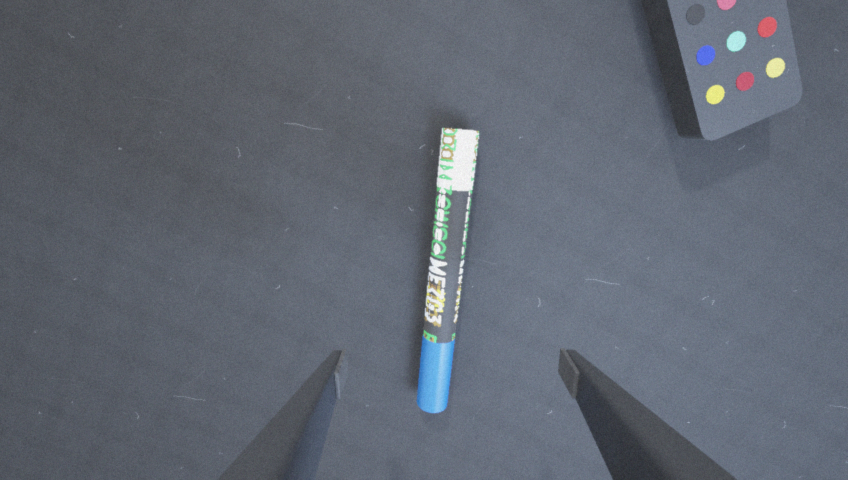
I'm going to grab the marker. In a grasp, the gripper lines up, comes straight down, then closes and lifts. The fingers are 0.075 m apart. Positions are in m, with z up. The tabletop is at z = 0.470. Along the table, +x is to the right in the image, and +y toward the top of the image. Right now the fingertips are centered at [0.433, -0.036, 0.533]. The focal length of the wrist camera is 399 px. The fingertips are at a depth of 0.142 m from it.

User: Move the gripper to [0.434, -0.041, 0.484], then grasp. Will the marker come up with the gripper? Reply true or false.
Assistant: false

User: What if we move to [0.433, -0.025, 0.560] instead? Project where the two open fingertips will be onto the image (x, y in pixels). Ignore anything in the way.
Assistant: [328, 379] and [592, 378]

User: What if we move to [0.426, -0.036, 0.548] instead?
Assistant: [315, 387] and [550, 386]
